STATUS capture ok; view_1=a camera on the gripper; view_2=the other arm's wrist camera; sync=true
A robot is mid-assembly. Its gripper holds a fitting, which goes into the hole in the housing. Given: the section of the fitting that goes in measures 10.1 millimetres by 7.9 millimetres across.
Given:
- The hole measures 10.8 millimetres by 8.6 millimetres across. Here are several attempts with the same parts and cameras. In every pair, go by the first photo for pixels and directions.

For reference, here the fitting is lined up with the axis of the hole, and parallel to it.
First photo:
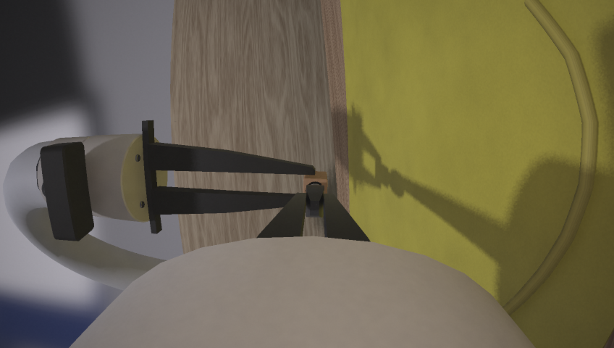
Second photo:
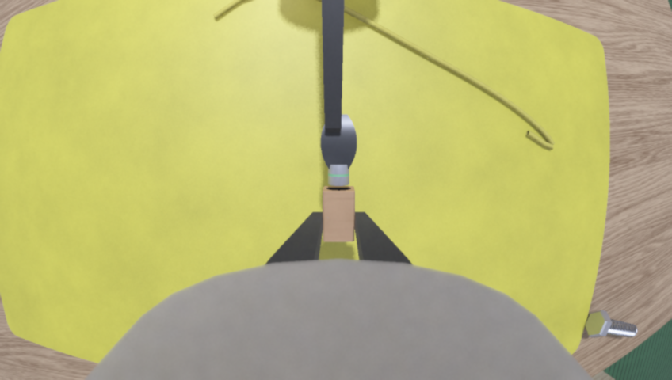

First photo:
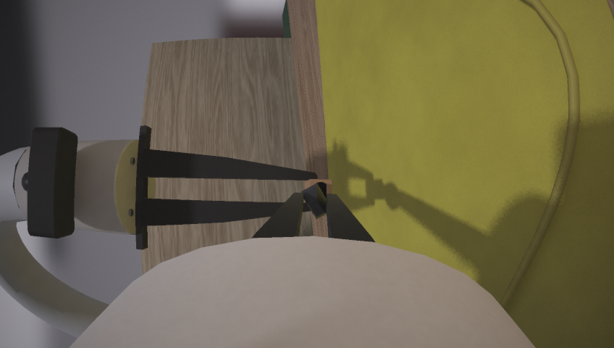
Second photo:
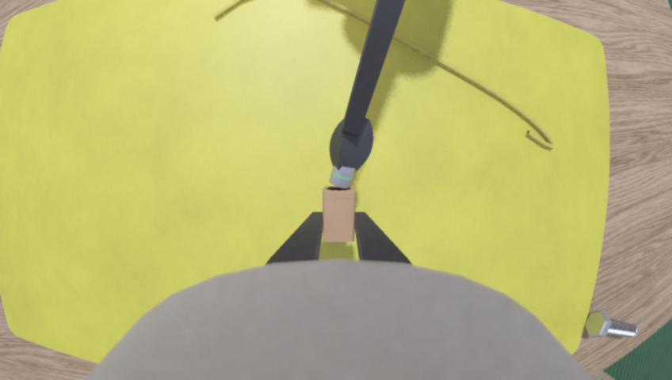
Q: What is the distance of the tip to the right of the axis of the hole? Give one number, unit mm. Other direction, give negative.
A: -3
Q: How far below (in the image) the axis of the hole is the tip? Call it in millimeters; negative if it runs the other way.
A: 0
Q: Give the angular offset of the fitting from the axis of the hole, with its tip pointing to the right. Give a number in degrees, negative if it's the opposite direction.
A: 8.3
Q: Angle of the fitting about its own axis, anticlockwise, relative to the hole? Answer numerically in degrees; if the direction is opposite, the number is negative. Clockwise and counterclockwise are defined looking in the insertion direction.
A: 31.5
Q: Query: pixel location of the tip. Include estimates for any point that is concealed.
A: [316, 191]
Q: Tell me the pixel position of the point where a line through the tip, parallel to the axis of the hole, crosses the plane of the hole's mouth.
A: [316, 191]

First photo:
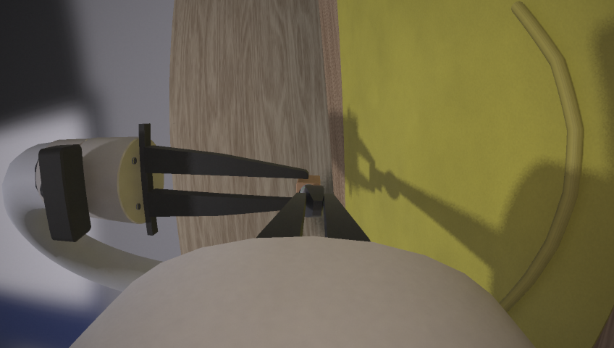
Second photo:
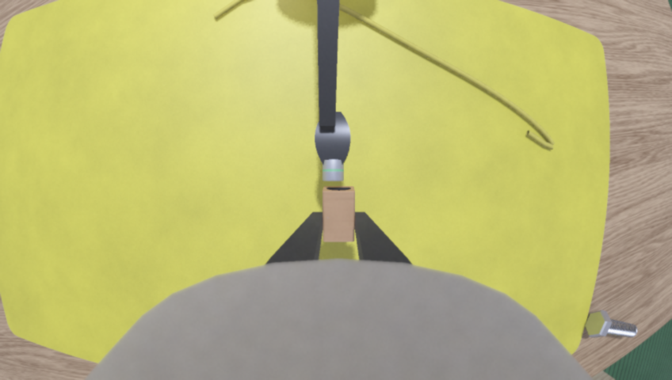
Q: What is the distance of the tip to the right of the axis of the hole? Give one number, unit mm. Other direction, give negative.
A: 0
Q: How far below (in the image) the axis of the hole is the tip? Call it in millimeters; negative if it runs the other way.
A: -3
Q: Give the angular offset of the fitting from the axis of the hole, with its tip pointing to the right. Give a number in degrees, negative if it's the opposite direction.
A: -9.8
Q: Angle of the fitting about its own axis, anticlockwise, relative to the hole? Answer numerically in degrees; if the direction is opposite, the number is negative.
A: -1.8
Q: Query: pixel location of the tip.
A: [308, 191]
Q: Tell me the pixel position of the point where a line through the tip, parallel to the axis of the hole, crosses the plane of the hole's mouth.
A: [308, 190]

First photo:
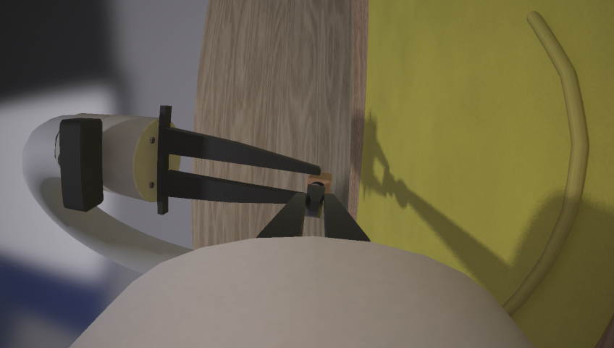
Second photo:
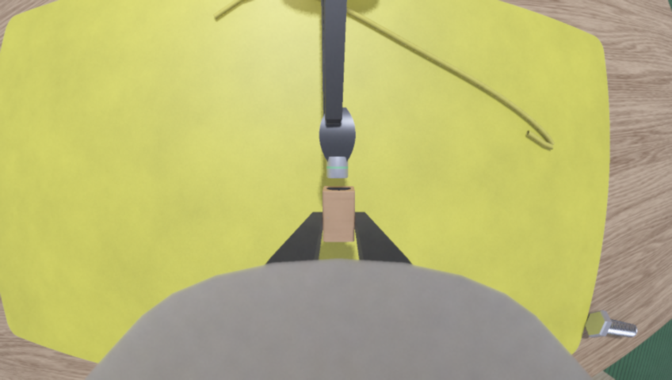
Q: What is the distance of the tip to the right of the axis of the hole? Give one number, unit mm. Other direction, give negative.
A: -1
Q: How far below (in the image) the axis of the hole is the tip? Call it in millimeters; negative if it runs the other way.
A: -1
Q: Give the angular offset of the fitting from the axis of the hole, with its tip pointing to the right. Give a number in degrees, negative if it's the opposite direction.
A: -5.1
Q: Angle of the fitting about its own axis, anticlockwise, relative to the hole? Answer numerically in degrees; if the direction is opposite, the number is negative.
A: -1.4
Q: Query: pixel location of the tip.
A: [314, 191]
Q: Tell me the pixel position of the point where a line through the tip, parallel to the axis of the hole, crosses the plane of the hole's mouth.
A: [315, 189]

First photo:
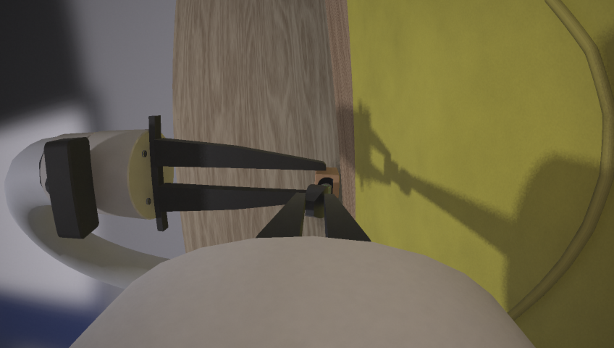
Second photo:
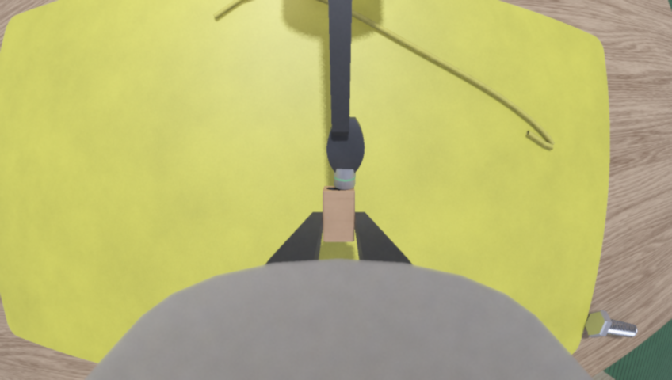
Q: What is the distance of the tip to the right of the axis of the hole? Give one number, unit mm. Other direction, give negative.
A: 0
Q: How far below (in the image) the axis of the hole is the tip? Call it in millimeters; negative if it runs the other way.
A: 3
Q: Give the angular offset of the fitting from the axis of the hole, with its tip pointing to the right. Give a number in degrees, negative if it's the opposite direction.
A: 16.9
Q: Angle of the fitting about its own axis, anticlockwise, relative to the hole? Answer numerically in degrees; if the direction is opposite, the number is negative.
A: -1.1
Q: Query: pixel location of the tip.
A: [326, 191]
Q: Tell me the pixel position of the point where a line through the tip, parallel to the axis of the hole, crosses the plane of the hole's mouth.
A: [326, 190]

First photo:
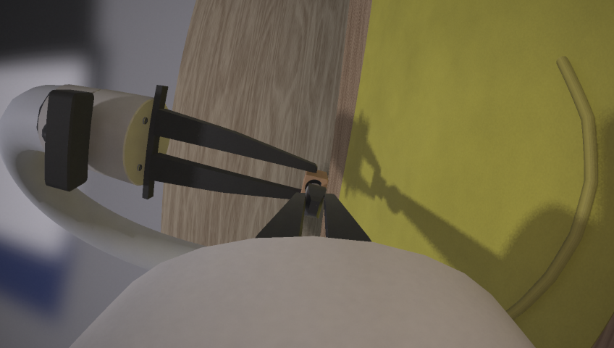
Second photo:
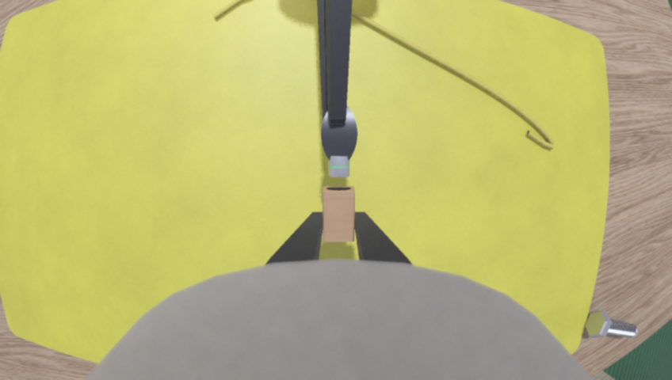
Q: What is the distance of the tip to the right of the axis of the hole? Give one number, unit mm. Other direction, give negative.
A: 0
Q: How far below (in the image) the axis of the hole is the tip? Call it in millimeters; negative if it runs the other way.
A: 0
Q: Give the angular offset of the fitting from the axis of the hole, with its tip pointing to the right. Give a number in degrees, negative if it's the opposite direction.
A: -0.1
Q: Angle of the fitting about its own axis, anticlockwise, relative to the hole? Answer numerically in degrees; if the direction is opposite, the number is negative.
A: 0.0
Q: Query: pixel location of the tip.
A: [314, 191]
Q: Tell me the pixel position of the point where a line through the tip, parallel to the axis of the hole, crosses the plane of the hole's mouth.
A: [314, 188]
